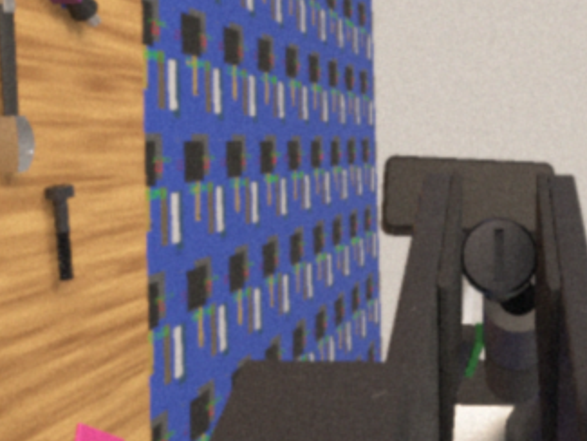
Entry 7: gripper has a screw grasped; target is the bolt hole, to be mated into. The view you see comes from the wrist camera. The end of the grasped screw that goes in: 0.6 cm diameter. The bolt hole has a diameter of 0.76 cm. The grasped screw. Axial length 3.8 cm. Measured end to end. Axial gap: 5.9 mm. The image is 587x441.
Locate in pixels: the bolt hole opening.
(518, 296)
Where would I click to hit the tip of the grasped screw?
(497, 286)
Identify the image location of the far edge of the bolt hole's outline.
(518, 277)
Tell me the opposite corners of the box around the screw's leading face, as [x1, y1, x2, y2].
[481, 270, 513, 302]
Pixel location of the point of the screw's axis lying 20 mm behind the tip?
(498, 272)
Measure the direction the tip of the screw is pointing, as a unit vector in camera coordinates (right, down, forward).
[0.01, 0.28, 0.96]
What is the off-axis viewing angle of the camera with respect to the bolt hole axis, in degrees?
19
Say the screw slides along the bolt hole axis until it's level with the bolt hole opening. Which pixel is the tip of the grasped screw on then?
(497, 297)
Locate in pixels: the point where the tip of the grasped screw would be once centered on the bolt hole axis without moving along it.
(518, 285)
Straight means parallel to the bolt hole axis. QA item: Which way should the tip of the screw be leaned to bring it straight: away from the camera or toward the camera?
The tip should be leaned 13° toward the camera.
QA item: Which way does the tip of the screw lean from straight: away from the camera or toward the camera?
The tip leans 13° away from the camera.
